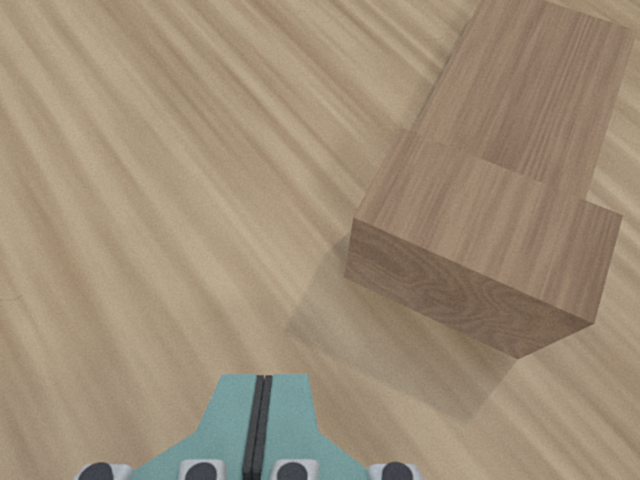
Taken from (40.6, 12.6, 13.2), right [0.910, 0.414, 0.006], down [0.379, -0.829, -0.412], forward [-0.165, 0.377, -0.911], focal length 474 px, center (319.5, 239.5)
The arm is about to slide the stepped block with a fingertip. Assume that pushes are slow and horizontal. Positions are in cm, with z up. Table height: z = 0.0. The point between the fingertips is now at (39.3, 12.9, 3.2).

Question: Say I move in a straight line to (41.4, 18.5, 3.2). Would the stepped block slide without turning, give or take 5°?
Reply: Yes.

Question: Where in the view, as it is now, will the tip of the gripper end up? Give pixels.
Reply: (451, 221)

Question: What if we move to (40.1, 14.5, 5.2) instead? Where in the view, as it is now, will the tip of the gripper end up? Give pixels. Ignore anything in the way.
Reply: (338, 333)
